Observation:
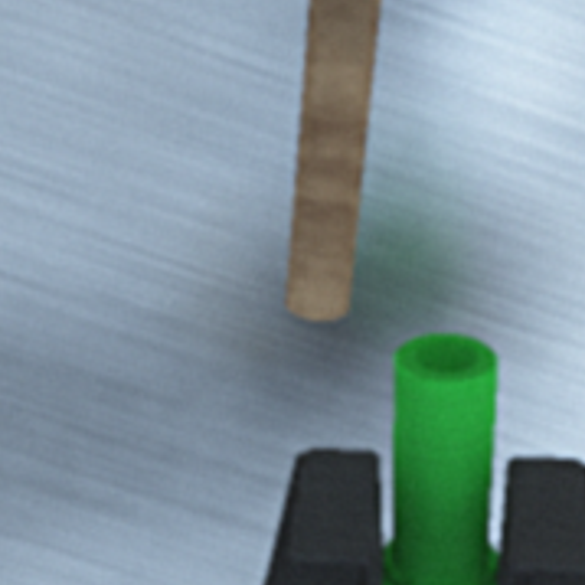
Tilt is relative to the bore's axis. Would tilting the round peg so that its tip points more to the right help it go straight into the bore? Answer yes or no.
yes

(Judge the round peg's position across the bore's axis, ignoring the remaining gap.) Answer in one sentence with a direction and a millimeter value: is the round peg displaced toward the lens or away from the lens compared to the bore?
It is displaced 5.4 mm toward the lens.

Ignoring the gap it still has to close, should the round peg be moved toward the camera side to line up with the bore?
No

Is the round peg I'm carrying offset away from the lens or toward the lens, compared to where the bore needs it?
It's offset toward the lens.

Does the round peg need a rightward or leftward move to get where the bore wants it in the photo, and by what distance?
Rightward, 13.9 mm
